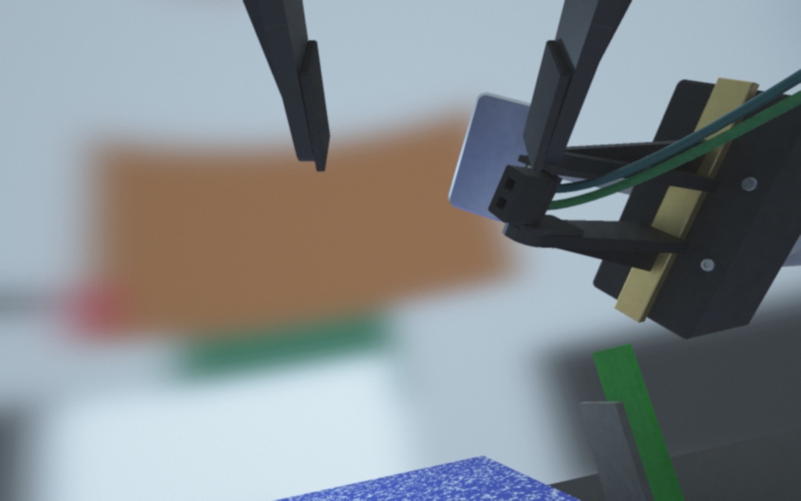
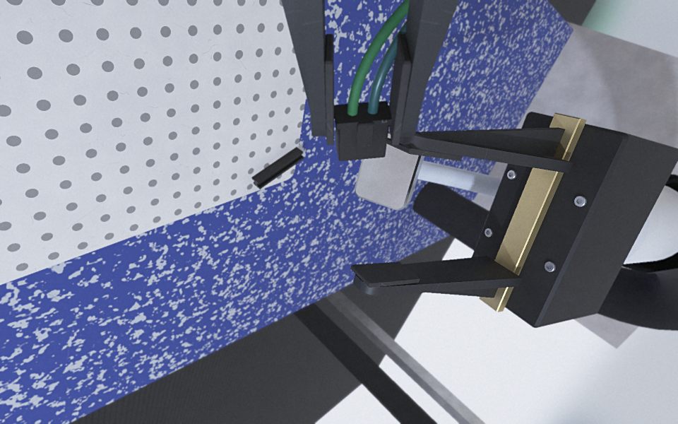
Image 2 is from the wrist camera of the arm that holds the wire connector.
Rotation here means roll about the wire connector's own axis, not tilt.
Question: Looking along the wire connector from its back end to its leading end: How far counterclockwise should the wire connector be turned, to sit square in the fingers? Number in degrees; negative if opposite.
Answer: -7
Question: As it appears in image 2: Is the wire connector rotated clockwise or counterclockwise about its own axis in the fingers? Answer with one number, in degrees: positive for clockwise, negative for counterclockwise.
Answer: -7
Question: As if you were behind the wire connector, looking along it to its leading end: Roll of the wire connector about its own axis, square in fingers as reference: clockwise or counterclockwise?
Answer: Counterclockwise
